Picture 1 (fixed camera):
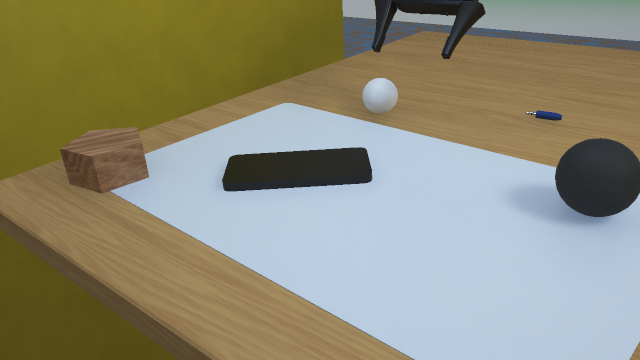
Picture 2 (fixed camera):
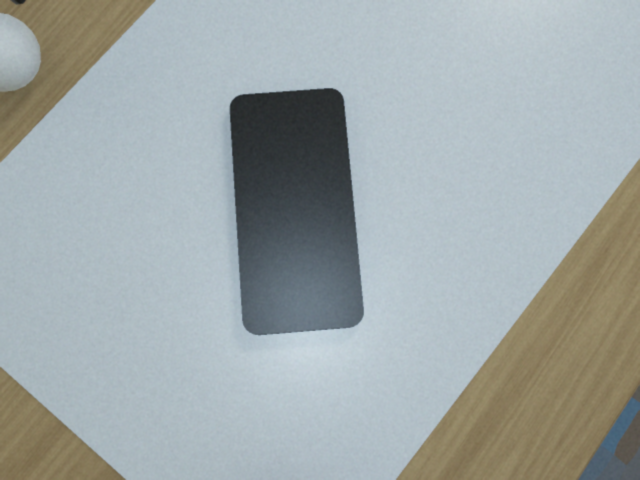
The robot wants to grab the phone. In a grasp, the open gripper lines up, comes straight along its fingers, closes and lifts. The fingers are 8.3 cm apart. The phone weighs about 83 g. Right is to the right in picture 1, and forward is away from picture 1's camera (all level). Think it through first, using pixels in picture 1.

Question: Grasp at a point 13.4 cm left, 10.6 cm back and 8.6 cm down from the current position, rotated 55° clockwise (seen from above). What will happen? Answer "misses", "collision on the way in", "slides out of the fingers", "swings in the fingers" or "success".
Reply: Open fingertips: (298, 148) and (295, 181)
Their height above the table: 1.0 cm
Way in: clear.
The fingers overlap it by 0.4 cm from their tips.
Width at the pads: 7.3 cm
Once gripped, the pads press on it head-on.
Weight: about 83 g
Center of mass: (297, 168)
The pads can hold that.
Answer: success
